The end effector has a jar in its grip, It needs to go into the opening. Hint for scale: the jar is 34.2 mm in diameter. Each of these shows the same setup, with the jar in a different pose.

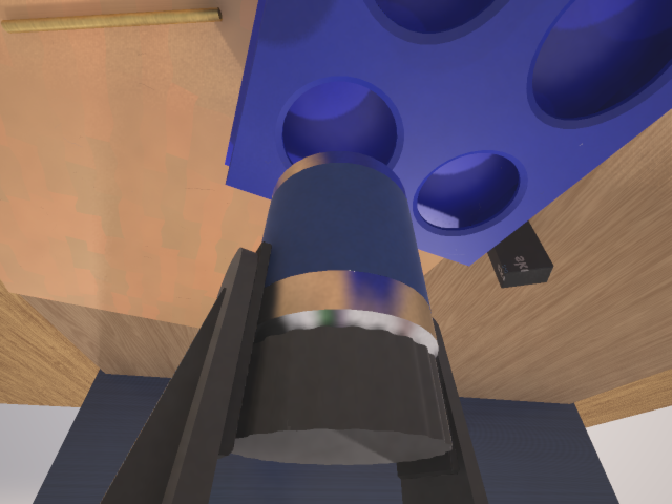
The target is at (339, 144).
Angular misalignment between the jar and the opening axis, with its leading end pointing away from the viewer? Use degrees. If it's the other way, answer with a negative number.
0
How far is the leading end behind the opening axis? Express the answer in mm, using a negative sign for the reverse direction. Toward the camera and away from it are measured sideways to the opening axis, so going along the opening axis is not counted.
0.0
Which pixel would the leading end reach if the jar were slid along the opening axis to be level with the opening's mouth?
(339, 144)

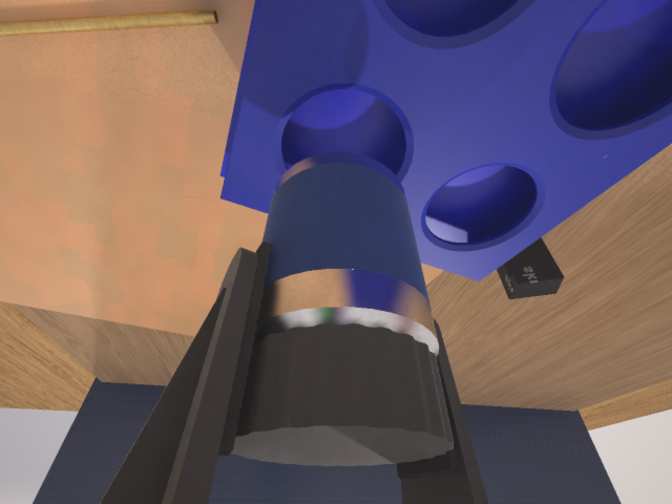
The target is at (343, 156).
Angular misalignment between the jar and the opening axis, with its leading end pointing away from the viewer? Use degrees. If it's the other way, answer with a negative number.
0
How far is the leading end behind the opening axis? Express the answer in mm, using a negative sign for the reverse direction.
2.4
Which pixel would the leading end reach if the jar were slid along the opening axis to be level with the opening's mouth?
(339, 164)

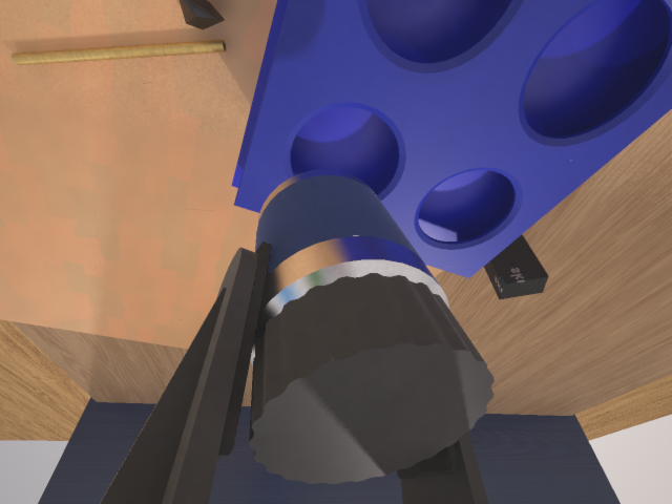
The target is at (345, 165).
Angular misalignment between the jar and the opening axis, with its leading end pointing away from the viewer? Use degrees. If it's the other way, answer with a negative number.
13
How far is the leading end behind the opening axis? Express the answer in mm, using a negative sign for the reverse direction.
1.4
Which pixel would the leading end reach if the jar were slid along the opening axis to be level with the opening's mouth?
(322, 169)

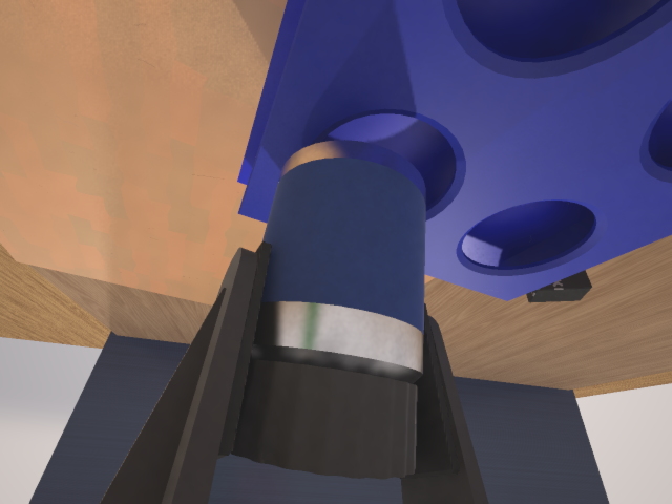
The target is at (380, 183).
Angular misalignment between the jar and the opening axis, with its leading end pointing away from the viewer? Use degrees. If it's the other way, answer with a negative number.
-8
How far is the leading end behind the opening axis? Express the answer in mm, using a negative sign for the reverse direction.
-3.4
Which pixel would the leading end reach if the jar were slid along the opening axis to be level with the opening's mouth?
(353, 173)

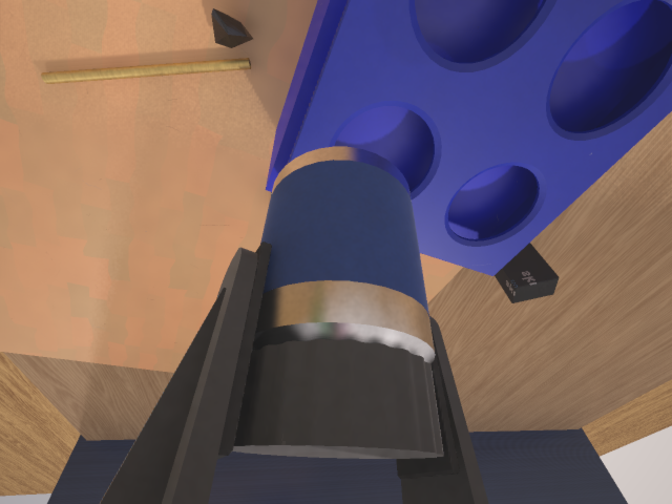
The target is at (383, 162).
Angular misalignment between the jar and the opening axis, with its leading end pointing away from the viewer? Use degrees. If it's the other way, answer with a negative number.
-10
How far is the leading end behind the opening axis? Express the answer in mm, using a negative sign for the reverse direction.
-12.3
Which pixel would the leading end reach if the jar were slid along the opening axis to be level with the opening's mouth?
(332, 145)

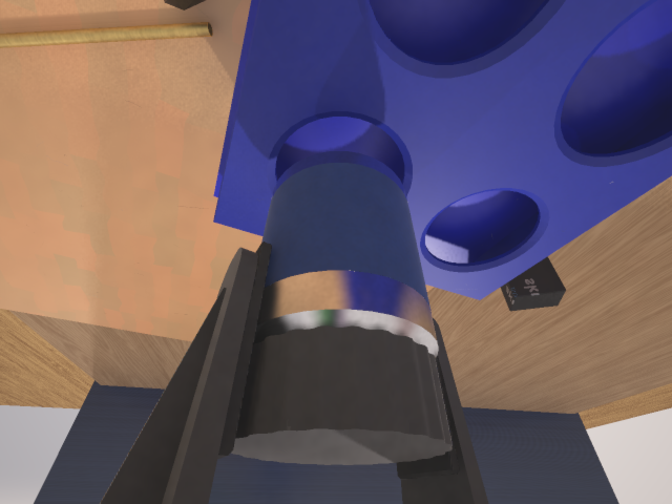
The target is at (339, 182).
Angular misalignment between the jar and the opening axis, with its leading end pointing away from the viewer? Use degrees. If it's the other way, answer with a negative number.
0
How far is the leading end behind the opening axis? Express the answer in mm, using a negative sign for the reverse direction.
-1.0
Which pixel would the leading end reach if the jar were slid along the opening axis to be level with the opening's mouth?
(339, 179)

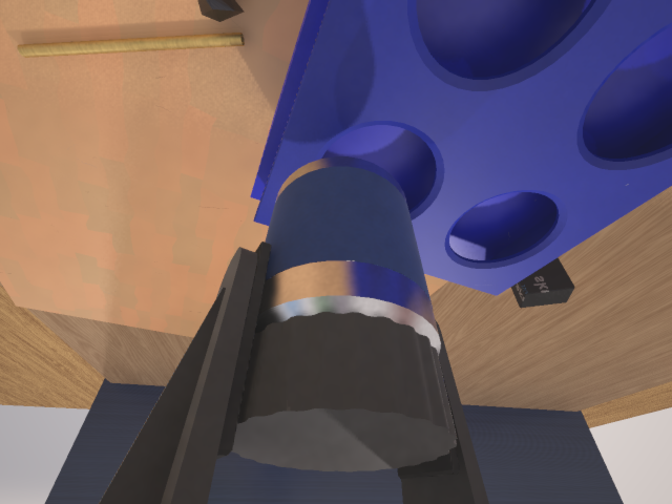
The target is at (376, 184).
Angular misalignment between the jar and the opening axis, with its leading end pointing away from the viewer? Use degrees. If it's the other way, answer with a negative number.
5
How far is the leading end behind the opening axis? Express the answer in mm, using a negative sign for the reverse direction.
-4.7
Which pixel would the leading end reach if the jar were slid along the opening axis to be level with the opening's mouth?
(341, 175)

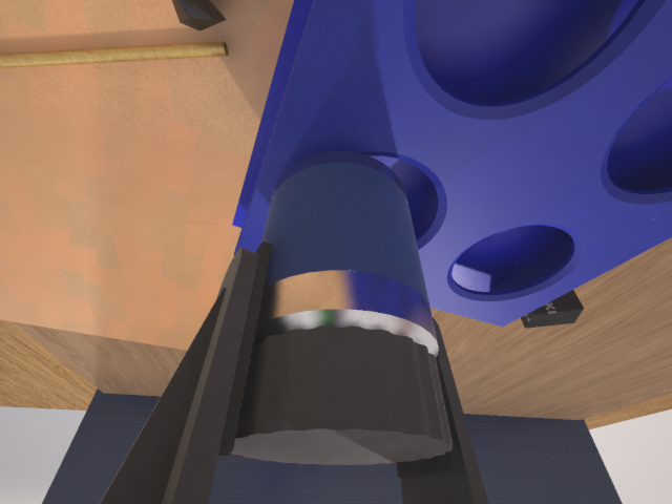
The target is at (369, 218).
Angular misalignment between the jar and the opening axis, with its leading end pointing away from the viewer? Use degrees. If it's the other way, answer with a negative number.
0
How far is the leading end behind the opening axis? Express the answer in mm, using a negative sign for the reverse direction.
-5.5
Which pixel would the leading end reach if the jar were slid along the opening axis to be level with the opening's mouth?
(339, 205)
